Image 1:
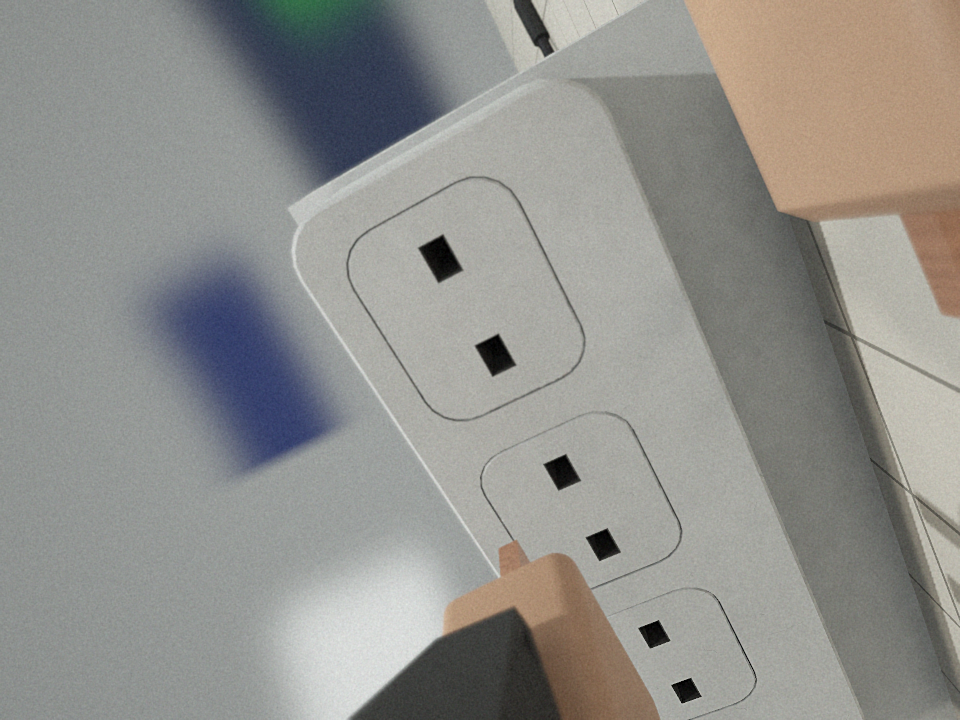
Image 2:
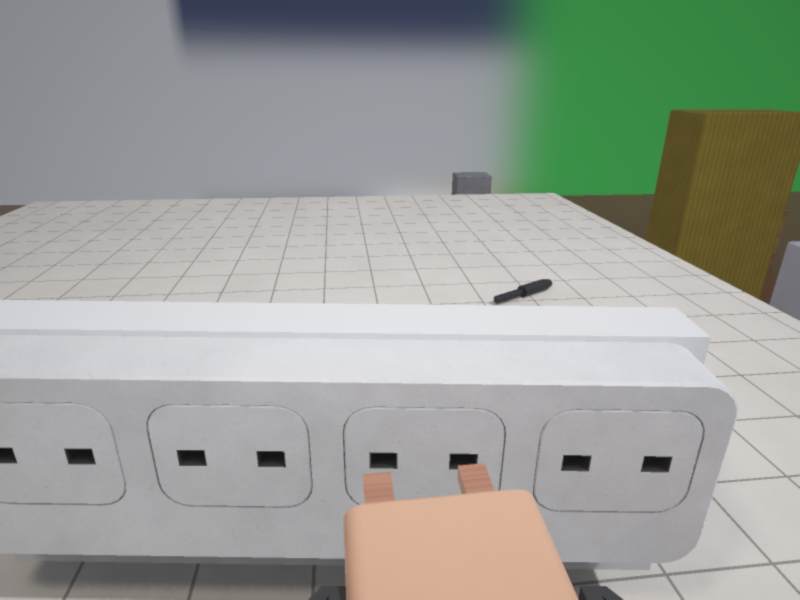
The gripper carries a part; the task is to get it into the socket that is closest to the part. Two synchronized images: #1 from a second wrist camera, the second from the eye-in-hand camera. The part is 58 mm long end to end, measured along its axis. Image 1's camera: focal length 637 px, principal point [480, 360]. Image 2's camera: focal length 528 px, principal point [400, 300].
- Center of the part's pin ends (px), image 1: [541, 599]
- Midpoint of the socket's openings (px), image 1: [583, 509]
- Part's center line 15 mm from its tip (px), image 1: [550, 651]
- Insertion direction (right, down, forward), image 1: [0.00, -0.40, 0.92]
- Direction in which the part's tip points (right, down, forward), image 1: [-0.01, -0.25, 0.97]
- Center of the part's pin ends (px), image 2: [424, 473]
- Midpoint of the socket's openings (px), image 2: [423, 461]
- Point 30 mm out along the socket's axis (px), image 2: [427, 551]
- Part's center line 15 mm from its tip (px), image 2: [436, 527]
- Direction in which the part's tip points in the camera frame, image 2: [-0.13, -0.46, 0.88]
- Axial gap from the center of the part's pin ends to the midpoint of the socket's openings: 19.6 mm
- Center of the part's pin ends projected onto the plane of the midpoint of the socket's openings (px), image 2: [421, 422]
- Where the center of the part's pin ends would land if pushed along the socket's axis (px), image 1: [533, 534]
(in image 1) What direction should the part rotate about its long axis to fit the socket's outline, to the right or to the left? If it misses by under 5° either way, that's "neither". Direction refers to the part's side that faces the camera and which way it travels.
neither
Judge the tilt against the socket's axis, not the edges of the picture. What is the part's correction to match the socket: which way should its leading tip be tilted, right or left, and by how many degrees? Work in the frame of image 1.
Right, 2 degrees
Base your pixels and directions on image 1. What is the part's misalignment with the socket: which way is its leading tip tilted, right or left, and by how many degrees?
Left, 2 degrees
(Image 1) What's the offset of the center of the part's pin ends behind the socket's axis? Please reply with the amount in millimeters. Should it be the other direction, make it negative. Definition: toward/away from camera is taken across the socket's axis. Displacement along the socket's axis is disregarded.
4.4
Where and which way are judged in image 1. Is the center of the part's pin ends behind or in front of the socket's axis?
Behind
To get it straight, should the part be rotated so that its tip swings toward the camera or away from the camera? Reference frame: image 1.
Toward the camera
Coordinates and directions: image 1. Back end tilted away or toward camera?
toward
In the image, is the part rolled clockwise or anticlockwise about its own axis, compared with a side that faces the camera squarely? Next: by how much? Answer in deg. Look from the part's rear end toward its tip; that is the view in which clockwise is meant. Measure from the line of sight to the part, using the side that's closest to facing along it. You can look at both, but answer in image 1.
Anticlockwise, 19°
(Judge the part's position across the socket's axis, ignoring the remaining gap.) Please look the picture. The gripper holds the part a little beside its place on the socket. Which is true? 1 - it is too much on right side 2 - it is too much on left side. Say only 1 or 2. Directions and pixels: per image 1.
2
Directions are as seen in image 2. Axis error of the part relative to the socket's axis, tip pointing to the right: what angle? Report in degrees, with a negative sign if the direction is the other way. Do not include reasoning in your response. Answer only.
-8
